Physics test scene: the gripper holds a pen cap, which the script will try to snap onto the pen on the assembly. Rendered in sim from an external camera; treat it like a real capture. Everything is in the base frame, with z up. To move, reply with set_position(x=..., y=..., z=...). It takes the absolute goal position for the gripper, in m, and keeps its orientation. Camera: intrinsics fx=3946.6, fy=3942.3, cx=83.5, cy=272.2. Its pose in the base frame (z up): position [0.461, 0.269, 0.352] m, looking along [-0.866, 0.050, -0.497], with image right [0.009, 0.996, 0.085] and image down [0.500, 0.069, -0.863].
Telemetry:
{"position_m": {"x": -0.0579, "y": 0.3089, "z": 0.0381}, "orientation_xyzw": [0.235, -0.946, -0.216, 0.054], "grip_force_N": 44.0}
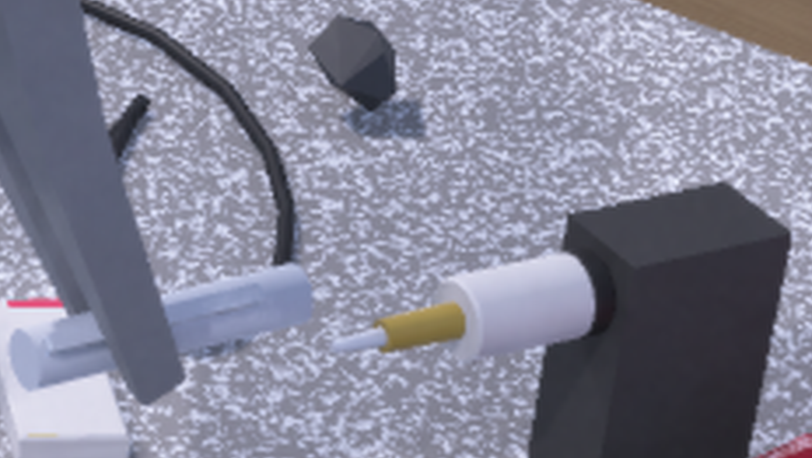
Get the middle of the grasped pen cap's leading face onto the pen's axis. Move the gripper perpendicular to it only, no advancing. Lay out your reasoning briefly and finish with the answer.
Now at {"x": -0.0579, "y": 0.3089, "z": 0.0381}
Move by {"x": 0.0085, "y": 0.0046, "z": -0.0047}
x: -0.0579 + 0.0085 = -0.0494
y: 0.3089 + 0.0046 = 0.3135
z: 0.0381 - 0.0047 = 0.0334
Final answer: set_position(x=-0.0494, y=0.3135, z=0.0334)

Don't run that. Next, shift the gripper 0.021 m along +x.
set_position(x=-0.0369, y=0.3089, z=0.0381)
